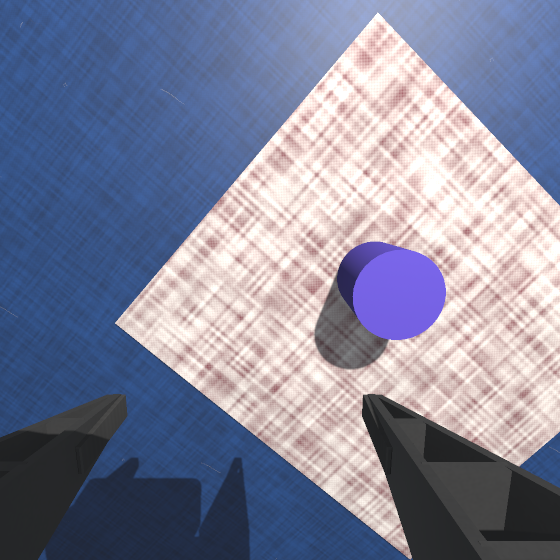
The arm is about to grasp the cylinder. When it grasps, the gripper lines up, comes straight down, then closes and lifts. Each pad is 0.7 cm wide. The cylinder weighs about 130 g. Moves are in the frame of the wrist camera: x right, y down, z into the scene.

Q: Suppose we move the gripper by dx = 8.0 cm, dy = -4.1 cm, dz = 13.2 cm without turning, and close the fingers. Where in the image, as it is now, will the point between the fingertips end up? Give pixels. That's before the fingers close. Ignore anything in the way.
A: (388, 270)

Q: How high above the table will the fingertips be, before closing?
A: 3.6 cm

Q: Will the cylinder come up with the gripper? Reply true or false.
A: true

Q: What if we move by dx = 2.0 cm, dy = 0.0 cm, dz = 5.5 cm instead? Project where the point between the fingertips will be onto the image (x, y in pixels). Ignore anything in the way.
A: (304, 359)

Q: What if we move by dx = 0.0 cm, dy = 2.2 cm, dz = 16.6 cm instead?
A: (266, 355)
